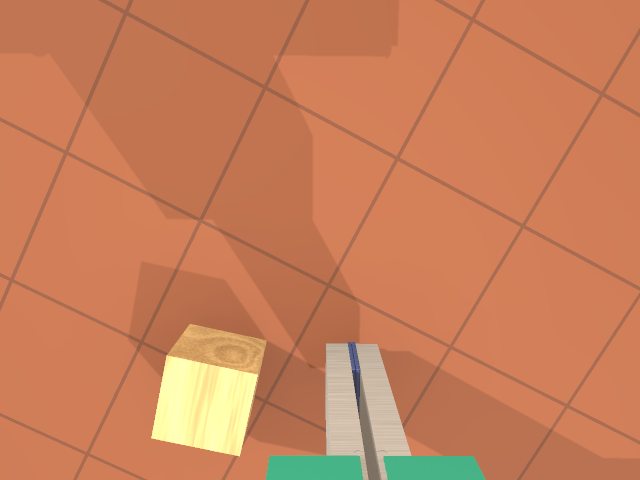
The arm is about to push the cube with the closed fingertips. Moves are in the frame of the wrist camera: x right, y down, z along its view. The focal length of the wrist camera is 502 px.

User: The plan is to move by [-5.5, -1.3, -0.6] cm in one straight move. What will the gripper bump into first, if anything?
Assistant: The cube
